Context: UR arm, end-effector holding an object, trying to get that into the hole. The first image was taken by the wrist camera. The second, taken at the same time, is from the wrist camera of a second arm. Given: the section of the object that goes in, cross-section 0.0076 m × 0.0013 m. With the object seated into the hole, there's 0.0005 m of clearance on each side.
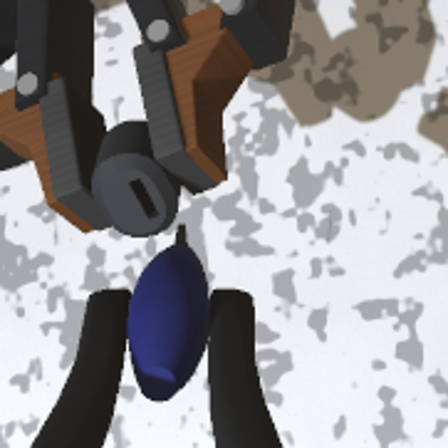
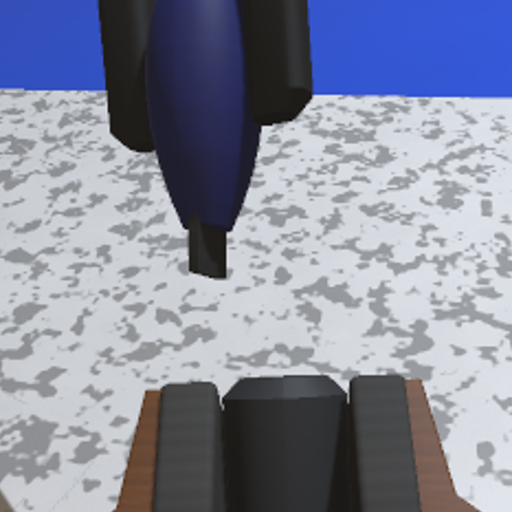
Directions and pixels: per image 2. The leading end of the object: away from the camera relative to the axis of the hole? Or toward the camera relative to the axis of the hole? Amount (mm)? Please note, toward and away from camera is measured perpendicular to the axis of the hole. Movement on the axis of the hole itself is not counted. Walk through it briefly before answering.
Image 2: tip at (208, 275), hole at (266, 377)
Image 1: tip at (183, 241), hole at (144, 199)
Let g be the gap along the axis, d the offset away from image 2's camera, and s the offset to the right in image 2
s ≈ -6.5 mm
In image 2 it looks 12.7 mm out along the axis: 1.0 g + 0.02 d = 12.7
In image 1 it looks 6.1 mm out along the axis: 0.51 g + 0.66 d + 0.55 s = 6.1
Solving: g = 12.6 mm, d = 4.9 mm
Answer: Away, 4.9 mm
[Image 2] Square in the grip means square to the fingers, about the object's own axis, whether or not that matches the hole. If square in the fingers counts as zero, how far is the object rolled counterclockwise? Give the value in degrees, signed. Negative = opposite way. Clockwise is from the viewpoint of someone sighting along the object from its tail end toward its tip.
4
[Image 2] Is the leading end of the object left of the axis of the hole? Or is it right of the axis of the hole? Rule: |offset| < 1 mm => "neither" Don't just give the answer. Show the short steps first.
Tip at (208, 275), hole at (266, 377)
Gap along the axis ≈ 12.6 mm
Pushed straight in, it lands at (213, 378)
Its miss has a component of 53.1 px left
Scale that way ≈ 8.2 px/mm
Offset = 53.1 / 8.2 = 6.5 mm
Answer: Left
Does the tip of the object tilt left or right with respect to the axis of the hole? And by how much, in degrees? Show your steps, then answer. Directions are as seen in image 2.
Tip at (208, 275)
30 mm back along its center line: (205, 16)
If it were straight, that would be at (194, 16)
The difference has a component of 11.0 px right
At about 8.5 px/mm, that's 11.0 / 8.5 = 1.3 mm
Its tail end leans asin(1.3 / 30) = 2° that way, so its tip points left
Answer: Left, 2°
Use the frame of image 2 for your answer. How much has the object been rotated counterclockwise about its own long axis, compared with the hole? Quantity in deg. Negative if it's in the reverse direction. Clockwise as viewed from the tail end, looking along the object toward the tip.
-20
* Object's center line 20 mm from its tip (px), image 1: (171, 310)
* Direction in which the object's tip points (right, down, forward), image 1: [0.06, -0.45, 0.89]
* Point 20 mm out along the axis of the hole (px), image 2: (259, 203)
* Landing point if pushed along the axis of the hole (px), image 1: (188, 205)
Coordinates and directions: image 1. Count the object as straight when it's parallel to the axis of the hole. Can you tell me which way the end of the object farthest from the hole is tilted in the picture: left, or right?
Left
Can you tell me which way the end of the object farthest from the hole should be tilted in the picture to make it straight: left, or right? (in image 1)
Right
